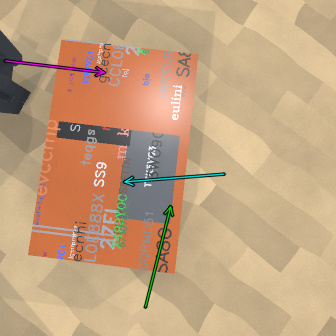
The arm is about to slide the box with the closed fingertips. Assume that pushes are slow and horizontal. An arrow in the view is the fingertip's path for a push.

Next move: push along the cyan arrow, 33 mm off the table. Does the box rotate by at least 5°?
Yes
